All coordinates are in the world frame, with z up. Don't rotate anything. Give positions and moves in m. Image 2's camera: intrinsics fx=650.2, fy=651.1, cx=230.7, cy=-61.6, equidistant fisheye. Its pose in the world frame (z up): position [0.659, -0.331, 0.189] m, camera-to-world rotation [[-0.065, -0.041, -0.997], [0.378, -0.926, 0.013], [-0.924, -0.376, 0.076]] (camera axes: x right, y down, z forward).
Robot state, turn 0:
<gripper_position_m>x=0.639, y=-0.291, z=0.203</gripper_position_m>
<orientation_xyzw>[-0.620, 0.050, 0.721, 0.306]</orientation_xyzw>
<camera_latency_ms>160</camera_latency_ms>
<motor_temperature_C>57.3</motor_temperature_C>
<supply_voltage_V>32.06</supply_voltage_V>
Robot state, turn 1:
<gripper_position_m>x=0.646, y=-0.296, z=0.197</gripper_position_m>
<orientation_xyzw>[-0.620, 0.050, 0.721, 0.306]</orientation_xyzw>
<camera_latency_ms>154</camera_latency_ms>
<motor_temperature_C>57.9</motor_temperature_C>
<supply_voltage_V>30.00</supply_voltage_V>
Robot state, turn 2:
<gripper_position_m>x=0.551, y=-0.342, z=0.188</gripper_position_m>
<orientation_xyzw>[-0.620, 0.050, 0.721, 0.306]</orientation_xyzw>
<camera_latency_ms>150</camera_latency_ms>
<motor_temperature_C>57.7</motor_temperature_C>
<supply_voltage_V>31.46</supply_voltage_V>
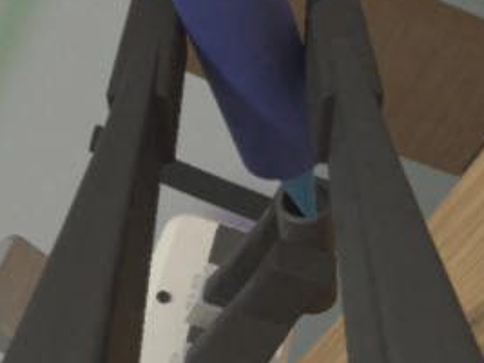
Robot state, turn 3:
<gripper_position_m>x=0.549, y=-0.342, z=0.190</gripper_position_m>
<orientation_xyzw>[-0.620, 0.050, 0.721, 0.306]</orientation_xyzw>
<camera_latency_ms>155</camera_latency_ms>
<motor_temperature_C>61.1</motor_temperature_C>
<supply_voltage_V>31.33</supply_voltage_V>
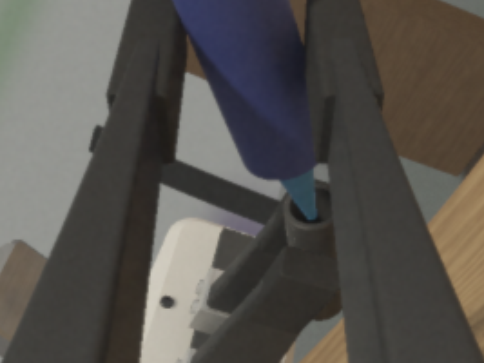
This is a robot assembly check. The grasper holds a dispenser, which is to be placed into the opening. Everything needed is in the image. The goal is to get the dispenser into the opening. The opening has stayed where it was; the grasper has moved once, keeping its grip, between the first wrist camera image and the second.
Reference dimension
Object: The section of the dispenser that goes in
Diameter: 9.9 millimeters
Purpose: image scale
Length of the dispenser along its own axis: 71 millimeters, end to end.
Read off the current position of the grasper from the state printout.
x=0.549, y=-0.342, z=0.190

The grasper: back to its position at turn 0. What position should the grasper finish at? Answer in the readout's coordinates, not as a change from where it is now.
x=0.639, y=-0.291, z=0.203

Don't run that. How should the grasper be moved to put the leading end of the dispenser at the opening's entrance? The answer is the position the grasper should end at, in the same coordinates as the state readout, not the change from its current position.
x=0.543, y=-0.342, z=0.190

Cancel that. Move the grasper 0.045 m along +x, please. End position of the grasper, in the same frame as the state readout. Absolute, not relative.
x=0.594, y=-0.342, z=0.190
